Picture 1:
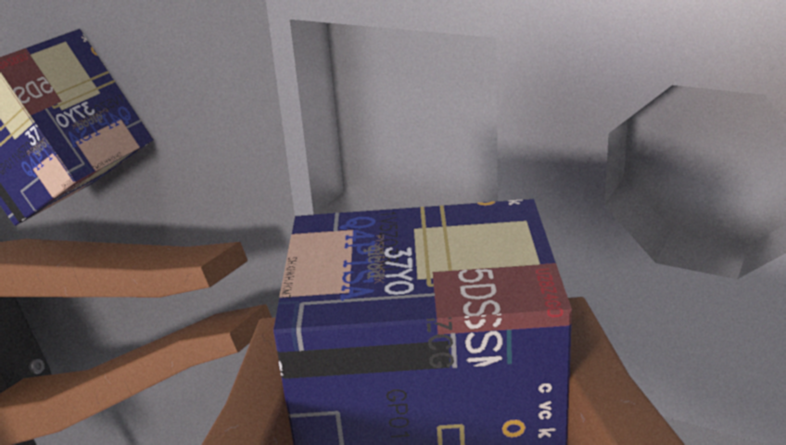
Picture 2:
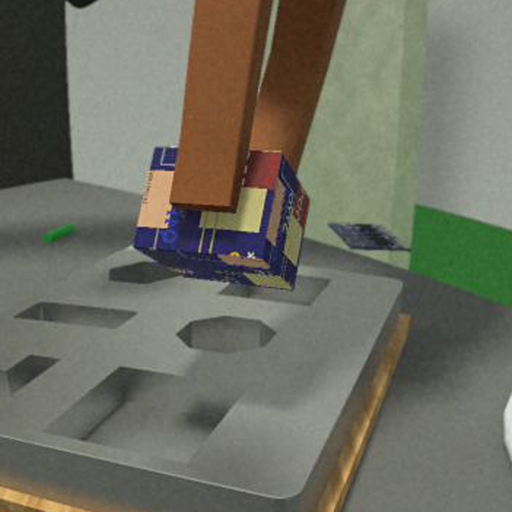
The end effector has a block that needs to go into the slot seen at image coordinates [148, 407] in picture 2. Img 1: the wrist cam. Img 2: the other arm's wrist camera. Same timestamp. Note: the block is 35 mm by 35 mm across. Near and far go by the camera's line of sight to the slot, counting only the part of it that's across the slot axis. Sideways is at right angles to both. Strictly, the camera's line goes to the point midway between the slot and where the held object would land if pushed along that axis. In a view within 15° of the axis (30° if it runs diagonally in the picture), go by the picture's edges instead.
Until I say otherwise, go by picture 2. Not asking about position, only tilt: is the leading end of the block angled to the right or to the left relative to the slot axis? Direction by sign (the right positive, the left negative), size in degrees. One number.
-13

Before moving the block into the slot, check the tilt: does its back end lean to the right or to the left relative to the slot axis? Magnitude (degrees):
13° right
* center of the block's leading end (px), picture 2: (217, 269)
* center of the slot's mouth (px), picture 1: (394, 137)
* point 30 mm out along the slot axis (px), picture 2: (141, 303)
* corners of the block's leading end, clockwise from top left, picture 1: (295, 214), (533, 197), (532, 385), (322, 399)
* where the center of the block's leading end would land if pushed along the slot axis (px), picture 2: (218, 380)
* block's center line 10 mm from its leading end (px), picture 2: (224, 235)

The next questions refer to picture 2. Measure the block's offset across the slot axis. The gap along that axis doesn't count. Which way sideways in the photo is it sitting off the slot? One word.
right

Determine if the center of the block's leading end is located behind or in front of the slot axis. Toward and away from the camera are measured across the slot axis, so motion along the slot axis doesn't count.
behind

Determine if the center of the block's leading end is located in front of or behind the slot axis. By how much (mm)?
15.0 mm behind
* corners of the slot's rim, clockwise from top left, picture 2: (40, 431), (120, 366), (248, 387), (186, 463)
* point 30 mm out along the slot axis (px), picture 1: (306, 204)
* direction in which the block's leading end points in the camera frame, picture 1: [-0.02, -0.47, 0.88]

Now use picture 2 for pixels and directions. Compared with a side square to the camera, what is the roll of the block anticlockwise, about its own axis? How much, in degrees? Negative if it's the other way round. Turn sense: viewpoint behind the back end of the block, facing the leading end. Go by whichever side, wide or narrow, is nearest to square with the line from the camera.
-22
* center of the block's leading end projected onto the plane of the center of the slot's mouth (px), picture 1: (503, 211)

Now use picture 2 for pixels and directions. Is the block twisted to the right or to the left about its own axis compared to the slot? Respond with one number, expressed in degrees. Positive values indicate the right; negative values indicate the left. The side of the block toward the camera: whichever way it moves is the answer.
1

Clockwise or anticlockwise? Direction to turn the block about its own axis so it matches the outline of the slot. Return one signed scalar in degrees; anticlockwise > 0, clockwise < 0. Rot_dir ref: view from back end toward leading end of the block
-1

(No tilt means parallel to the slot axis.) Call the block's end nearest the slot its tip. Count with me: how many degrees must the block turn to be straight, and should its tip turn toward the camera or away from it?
27 degrees, away from the camera.

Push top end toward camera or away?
toward
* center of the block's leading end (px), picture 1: (421, 305)

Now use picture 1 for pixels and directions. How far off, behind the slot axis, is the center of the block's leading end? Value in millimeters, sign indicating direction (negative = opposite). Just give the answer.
-6.9
